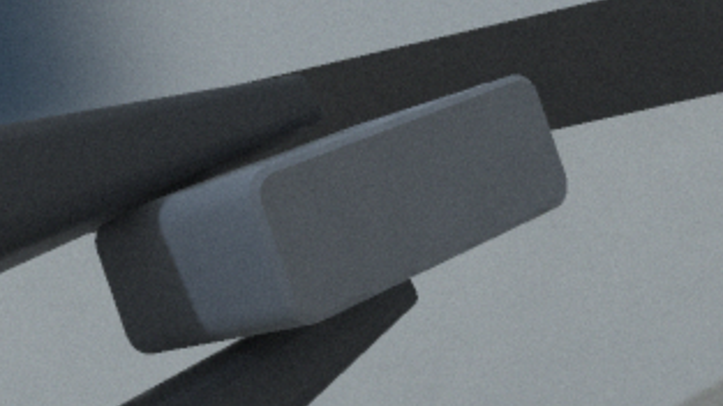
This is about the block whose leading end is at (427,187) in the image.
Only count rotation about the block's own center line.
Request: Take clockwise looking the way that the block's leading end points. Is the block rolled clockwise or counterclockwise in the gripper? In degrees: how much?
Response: 3° counterclockwise

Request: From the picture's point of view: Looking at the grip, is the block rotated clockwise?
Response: yes
